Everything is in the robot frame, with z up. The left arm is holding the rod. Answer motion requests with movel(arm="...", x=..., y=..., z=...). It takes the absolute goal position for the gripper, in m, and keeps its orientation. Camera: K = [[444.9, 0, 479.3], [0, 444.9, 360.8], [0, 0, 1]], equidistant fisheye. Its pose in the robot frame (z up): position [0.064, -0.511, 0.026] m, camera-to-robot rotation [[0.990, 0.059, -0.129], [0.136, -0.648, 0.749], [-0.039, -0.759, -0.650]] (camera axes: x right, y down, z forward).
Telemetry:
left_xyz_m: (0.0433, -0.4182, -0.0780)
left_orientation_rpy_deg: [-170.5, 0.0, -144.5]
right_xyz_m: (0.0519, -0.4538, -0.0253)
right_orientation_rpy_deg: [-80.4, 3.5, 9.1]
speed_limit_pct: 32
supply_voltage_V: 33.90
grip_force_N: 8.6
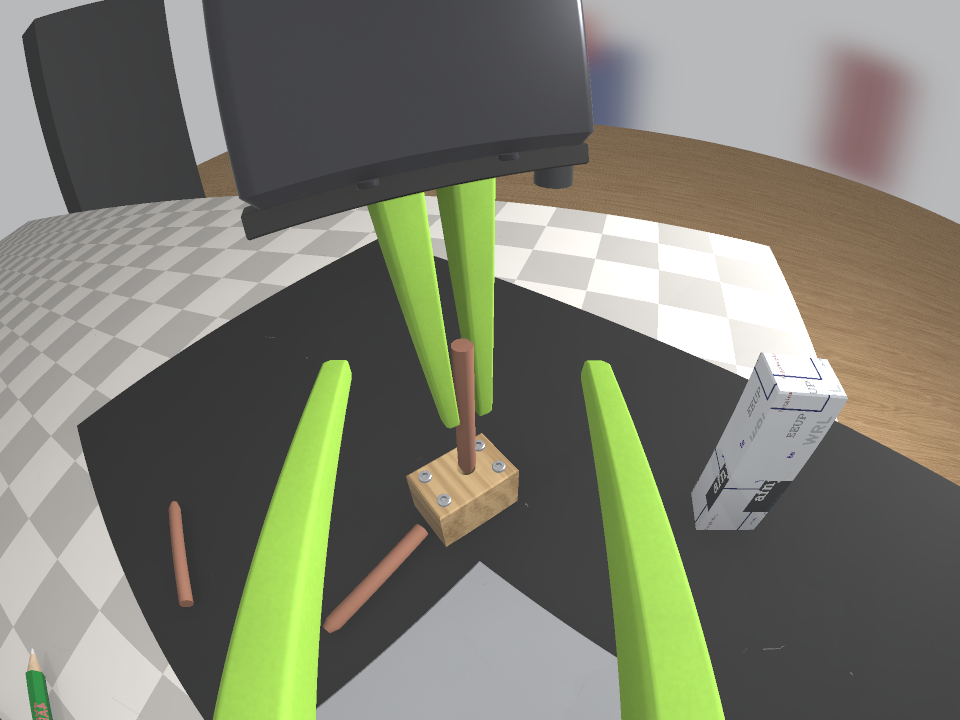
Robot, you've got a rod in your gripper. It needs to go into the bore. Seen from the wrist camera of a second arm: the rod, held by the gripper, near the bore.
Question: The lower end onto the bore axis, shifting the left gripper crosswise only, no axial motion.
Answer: movel(arm="left", x=0.0413, y=-0.4123, z=-0.0780)
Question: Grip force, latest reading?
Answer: 8.6 N
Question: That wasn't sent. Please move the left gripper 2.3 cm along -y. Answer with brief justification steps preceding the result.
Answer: Now at (0.0433, -0.4182, -0.0780)
Move by (0.0000, -0.0230, 0.0000)
x: 0.0433 + 0.0000 = 0.0433
y: -0.4182 - 0.0230 = -0.4412
z: -0.0780 + 0.0000 = -0.0780
Final answer: movel(arm="left", x=0.0433, y=-0.4412, z=-0.0780)
